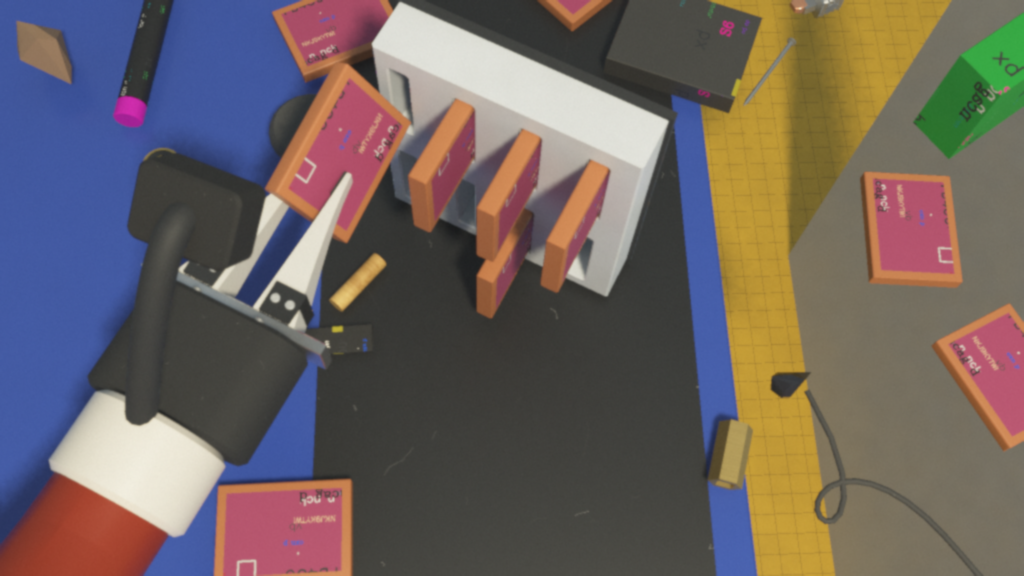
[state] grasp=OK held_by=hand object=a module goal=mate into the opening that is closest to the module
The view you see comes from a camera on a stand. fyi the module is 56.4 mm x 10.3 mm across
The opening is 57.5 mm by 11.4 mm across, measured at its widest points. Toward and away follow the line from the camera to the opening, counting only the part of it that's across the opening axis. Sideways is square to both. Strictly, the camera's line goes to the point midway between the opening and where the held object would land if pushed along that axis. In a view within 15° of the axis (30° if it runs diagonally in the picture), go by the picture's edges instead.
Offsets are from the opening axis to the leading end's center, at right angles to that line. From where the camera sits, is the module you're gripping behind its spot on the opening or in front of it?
In front
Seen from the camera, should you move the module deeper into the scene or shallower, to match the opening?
Deeper
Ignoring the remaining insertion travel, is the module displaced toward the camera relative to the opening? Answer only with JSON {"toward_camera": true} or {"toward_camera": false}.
{"toward_camera": true}
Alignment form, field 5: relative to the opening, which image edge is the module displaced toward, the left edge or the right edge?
Left edge
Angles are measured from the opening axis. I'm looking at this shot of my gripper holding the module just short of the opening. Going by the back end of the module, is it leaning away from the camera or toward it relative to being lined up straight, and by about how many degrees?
Away from the camera, 9°
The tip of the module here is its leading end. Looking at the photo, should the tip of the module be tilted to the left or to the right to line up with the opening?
To the right.
